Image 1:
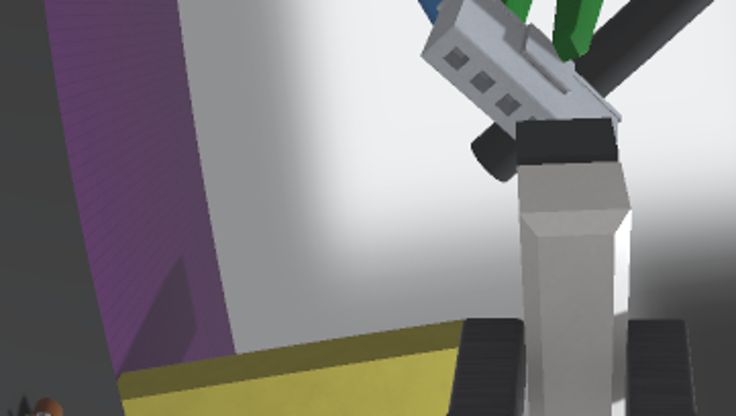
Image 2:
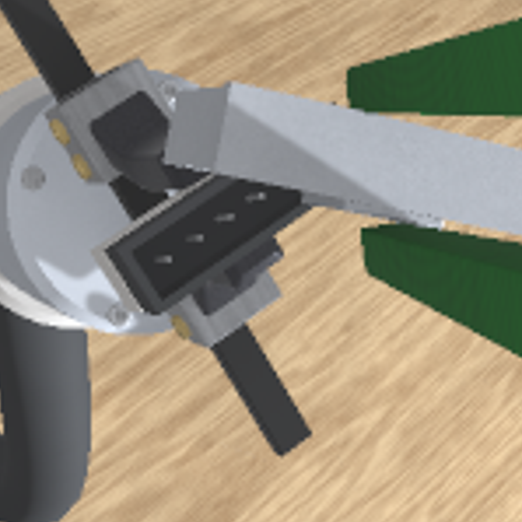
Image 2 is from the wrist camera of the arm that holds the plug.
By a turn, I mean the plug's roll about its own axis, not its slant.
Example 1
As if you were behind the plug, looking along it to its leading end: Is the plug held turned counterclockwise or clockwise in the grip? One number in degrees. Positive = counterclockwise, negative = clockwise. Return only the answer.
-18
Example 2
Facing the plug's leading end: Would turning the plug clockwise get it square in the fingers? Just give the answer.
yes
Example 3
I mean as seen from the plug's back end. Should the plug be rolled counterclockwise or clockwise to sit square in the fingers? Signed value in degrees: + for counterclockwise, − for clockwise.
18
